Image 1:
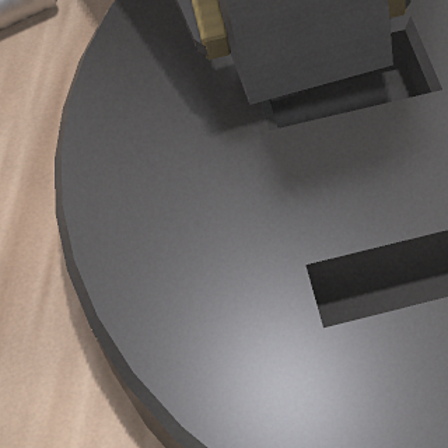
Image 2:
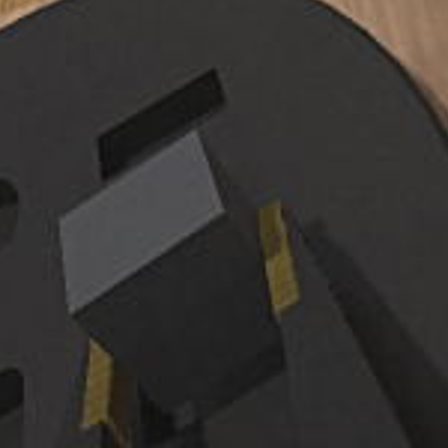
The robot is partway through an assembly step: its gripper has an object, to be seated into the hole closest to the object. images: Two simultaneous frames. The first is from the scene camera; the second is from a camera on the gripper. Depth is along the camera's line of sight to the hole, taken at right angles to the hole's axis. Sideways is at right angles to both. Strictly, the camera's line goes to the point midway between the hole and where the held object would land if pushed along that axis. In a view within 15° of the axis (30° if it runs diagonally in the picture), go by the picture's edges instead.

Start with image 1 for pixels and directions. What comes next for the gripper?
Twist the object 4 deg clockwise, as seen from its back end. Shift the object 6.2 mm right. Then push it straight in.

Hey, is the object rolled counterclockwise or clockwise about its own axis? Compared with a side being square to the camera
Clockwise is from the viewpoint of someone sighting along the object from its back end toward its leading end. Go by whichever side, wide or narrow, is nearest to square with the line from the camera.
Counterclockwise

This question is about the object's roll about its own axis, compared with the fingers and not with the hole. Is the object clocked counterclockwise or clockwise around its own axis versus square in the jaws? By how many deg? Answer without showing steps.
3 deg counterclockwise
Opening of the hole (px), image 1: (342, 70)
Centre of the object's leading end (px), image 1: (309, 55)
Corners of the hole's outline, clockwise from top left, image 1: (257, 55), (404, 22), (431, 85), (276, 122)
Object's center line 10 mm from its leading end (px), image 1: (302, 15)
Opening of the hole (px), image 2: (205, 341)
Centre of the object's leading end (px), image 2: (223, 317)
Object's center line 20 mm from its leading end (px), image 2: (173, 259)
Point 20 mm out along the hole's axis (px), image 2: (155, 285)
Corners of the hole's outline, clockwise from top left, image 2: (127, 330), (261, 249), (292, 353), (140, 445)
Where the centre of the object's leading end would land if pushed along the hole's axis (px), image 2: (234, 330)
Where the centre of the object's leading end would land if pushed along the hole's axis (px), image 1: (312, 73)
